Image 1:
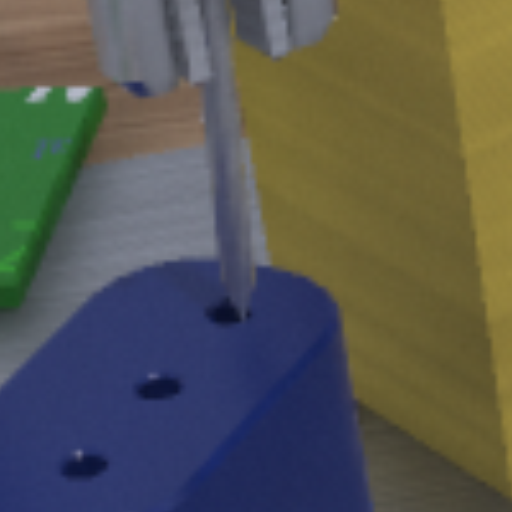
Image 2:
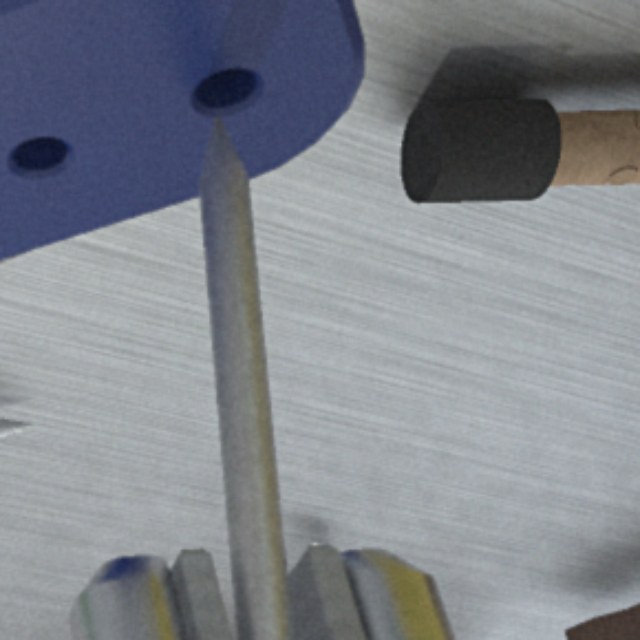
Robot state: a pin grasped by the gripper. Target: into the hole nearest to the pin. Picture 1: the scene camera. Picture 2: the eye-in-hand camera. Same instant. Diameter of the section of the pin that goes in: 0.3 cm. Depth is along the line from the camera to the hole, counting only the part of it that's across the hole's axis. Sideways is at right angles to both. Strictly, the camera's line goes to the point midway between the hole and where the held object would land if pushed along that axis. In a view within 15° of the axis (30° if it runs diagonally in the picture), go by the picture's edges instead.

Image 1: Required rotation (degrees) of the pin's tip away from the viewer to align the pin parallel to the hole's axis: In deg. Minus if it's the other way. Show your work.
If it were straight, the pin would be seen about 59° from end-on
It's seen about 50° from end-on
Its rear end leans 59 - 50 = 9° toward the viewer, so its tip points away from the viewer
Final answer: -9

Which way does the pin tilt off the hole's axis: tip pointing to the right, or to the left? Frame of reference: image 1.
Left

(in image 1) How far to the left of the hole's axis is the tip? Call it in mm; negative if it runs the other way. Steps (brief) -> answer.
Tip at (242, 318), hole at (230, 310)
Gap along the axis ≈ 0.2 mm
Pushed straight in, it lands at (242, 320)
Its miss has a component of 10.3 px to the right
Scale that way ≈ 11.71 px/mm
Offset = 10.3 / 11.71 = 0.9 mm
Final answer: -0.9

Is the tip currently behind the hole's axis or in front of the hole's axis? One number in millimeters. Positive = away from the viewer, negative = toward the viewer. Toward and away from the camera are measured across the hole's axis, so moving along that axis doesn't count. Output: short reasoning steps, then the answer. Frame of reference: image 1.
Image 1: tip at (242, 318), hole at (230, 310)
Image 2: tip at (217, 118), hole at (226, 92)
Let g be the gap along the axis, d the offset away from image 1's camera, and s the offset to the right in image 1
s ≈ 0.9 mm
In image 1 it looks -0.8 mm out along the axis: 0.86 g + 0.52 d = -0.8
In image 2 it looks 1.4 mm out along the axis: 0.77 g - 0.44 d + 0.47 s = 1.4
Solving: g = 0.2 mm, d = -1.9 mm
Final answer: -1.9
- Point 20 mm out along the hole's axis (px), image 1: (192, 106)
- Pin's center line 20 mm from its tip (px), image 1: (223, 132)
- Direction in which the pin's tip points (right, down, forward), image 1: [0.00, 0.69, 0.73]
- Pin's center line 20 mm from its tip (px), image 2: (245, 417)
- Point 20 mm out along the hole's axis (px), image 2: (279, 371)
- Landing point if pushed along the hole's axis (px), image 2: (217, 116)

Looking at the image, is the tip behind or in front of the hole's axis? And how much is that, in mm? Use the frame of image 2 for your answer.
2.0 mm behind

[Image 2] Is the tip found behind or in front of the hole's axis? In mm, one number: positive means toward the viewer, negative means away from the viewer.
-2.0
